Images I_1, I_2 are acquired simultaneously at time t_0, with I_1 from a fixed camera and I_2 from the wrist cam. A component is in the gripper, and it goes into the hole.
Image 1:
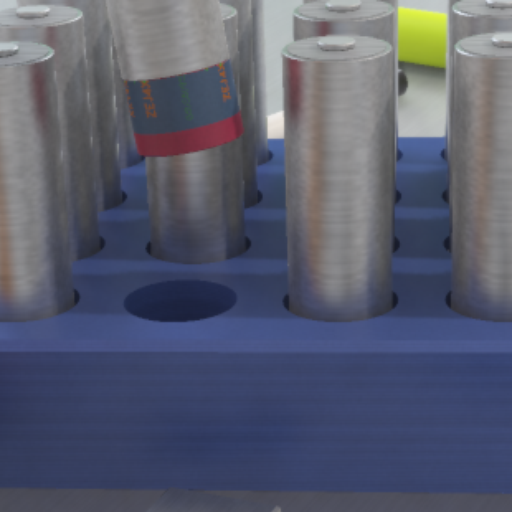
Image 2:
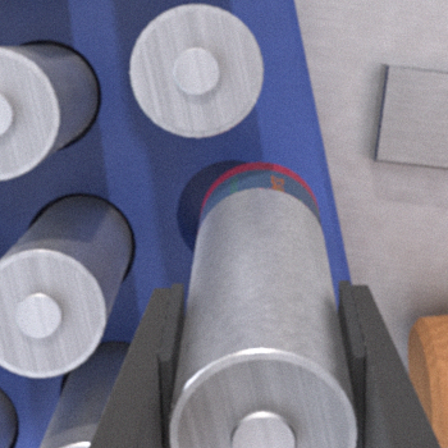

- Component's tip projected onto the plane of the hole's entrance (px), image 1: [199, 309]
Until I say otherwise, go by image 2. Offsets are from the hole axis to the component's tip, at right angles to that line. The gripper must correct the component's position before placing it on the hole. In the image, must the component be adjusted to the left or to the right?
To the left
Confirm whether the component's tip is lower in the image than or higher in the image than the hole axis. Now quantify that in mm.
5.5 mm higher
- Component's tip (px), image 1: [191, 143]
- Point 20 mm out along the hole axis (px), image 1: [175, 207]
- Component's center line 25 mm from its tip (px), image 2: [260, 274]
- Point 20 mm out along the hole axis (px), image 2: [234, 232]
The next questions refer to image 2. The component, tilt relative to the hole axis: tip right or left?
Right
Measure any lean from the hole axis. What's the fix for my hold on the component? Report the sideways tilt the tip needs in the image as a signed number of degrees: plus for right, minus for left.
-3°
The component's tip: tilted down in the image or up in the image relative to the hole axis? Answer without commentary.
Up
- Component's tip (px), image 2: [260, 217]
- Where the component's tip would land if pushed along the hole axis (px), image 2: [251, 188]
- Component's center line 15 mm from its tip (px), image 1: [175, 67]
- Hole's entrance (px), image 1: [180, 300]
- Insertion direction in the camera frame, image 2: [-0.06, -0.10, 0.99]
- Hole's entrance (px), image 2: [231, 214]
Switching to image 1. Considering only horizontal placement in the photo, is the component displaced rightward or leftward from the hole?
It's displaced rightward.
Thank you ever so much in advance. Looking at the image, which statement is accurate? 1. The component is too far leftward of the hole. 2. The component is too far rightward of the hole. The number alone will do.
2
